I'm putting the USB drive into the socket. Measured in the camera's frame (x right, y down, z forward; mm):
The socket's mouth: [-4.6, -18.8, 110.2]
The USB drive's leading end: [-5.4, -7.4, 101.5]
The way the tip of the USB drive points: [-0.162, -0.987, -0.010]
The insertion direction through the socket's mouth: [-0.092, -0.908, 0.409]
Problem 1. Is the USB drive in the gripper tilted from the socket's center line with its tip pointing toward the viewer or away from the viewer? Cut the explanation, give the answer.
toward

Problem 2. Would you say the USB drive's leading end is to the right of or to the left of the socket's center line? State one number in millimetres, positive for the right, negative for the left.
-2

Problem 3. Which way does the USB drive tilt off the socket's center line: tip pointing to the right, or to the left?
left

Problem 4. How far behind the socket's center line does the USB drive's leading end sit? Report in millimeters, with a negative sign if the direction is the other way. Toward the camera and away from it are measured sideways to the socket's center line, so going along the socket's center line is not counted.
-3
